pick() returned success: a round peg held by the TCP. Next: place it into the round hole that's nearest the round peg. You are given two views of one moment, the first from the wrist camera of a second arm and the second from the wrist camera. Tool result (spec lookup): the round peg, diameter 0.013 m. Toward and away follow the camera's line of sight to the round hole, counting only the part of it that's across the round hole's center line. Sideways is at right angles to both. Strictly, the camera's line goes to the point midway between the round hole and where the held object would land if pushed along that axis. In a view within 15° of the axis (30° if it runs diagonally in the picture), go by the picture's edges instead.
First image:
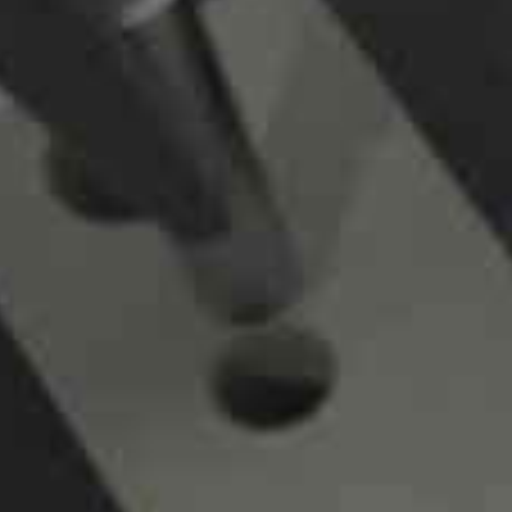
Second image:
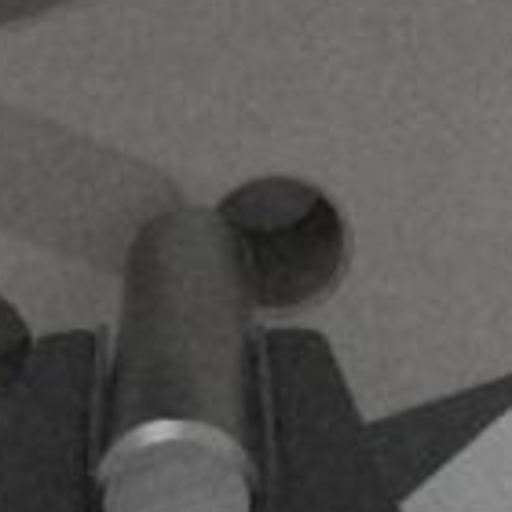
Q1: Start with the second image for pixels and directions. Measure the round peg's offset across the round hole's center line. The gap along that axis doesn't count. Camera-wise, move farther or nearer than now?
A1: Farther
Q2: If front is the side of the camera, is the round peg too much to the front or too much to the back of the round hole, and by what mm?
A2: Too much to the front, 0.9 mm.
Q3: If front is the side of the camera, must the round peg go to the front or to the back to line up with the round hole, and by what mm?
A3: To the back, 0.9 mm.
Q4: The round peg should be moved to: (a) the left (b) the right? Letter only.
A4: b
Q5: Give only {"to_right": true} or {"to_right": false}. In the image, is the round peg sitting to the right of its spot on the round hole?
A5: {"to_right": false}
